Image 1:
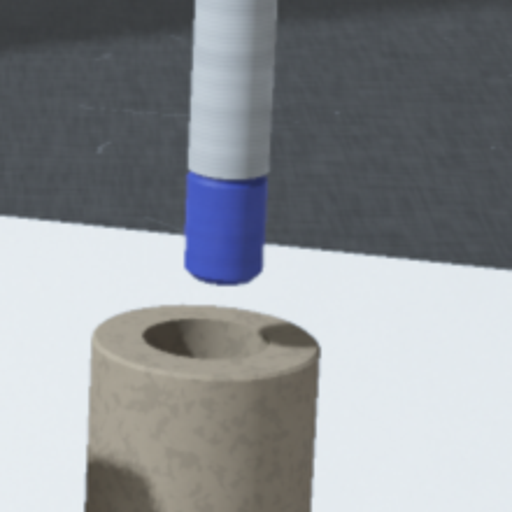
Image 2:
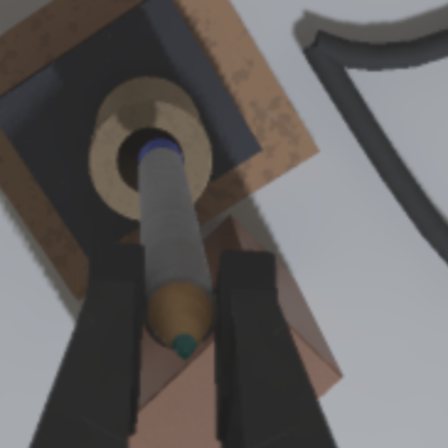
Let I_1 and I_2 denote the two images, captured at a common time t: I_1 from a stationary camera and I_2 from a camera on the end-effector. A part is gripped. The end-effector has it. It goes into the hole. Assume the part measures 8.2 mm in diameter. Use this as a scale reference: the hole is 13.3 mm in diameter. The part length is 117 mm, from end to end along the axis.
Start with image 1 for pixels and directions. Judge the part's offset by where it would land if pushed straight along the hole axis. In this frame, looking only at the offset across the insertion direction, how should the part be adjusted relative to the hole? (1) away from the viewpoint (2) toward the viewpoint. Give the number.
1

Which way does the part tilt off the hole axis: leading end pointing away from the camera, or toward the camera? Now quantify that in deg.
0.0°
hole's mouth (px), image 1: [205, 338]
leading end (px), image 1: [223, 277]
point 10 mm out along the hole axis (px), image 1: [210, 247]
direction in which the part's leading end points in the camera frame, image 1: [-0.01, 0.97, 0.24]
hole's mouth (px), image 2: [150, 161]
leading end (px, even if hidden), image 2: [160, 159]
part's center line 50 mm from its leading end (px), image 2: [167, 214]
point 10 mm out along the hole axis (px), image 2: [150, 169]
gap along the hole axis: 0.74 cm
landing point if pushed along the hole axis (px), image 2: [159, 153]
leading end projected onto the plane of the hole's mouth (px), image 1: [219, 345]

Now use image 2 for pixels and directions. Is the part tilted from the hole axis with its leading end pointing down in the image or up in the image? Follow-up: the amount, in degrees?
up, 0.1°

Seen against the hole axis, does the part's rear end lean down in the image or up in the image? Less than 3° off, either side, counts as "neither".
neither
